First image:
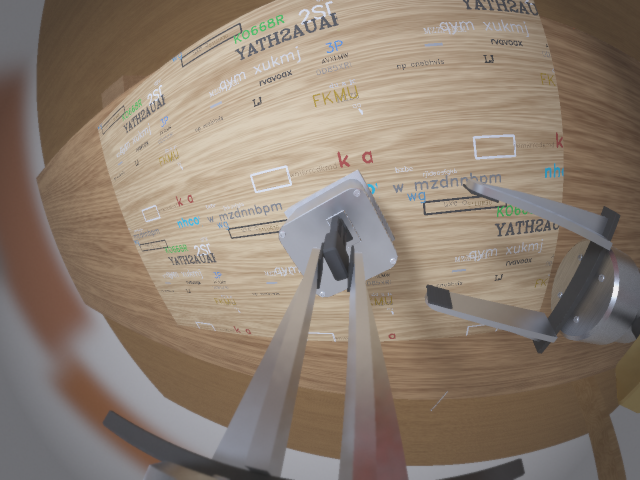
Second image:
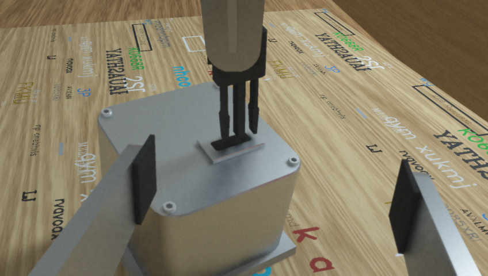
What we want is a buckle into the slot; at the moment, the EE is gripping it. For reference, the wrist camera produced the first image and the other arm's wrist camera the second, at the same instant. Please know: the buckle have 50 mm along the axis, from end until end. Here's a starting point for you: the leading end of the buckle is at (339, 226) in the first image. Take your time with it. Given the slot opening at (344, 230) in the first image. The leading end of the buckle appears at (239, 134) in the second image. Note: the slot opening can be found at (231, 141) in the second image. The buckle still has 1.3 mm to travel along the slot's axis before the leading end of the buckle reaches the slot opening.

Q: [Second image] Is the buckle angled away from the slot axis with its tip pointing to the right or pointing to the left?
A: Right
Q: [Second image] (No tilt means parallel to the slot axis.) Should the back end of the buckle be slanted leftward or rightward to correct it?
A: It should be slanted rightward.
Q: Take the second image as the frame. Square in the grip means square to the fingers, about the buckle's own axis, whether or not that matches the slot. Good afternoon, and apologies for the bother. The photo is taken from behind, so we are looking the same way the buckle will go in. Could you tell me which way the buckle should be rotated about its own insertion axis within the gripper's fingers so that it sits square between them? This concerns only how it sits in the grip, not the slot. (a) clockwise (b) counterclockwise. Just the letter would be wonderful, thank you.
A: a
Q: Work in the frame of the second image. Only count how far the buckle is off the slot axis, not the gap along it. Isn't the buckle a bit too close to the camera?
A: No
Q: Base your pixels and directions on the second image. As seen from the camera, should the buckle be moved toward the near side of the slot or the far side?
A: near
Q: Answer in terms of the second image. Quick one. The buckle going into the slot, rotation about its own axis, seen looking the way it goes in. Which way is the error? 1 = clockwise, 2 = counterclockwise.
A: 1
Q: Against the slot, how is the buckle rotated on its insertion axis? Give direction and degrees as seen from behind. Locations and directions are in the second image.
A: Clockwise 7.8°
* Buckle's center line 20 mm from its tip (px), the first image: (338, 239)
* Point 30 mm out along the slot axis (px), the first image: (343, 246)
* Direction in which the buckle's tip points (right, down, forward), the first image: [0.11, -0.46, 0.88]
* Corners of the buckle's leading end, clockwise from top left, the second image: (220, 136), (252, 126), (257, 133), (225, 142)
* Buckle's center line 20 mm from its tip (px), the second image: (239, 96)
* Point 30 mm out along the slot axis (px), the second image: (239, 83)
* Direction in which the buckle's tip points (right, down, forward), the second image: [0.00, 0.77, 0.64]
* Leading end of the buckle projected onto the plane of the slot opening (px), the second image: (238, 137)
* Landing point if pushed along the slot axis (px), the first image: (339, 225)
